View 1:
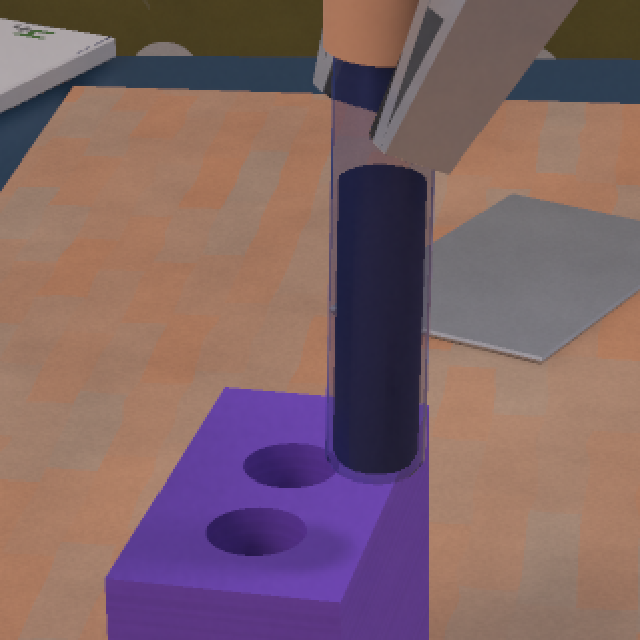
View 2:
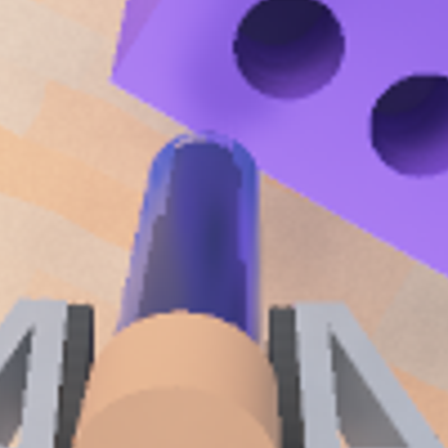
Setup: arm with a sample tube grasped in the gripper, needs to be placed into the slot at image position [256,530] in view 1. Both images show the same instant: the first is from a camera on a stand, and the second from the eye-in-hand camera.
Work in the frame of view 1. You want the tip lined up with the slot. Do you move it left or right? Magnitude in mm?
Left, 14.7 mm
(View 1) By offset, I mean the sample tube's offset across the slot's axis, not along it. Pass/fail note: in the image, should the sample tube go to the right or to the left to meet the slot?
To the left
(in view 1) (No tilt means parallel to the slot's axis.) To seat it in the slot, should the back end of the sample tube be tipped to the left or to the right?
left
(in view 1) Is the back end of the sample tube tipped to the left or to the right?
right
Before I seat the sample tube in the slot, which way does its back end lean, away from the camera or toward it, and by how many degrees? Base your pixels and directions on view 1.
Toward the camera, by 2 degrees.
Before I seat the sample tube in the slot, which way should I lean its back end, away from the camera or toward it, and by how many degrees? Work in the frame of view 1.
Away from the camera, by 2 degrees.
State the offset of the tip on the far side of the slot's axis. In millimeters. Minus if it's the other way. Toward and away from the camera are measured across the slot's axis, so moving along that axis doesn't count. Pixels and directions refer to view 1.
-5.5
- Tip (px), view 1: [375, 462]
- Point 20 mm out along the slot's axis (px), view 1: [252, 384]
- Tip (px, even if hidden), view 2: [204, 181]
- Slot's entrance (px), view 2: [289, 46]
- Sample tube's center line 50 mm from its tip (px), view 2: [184, 378]
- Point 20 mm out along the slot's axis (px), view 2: [301, 89]
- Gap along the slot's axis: 12.0 mm
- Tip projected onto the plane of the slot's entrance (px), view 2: [203, 150]
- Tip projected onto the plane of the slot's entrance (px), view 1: [375, 549]
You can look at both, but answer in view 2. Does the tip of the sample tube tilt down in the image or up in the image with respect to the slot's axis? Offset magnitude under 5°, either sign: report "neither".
neither
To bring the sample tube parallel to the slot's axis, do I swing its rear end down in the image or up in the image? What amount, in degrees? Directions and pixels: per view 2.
Up, 1°
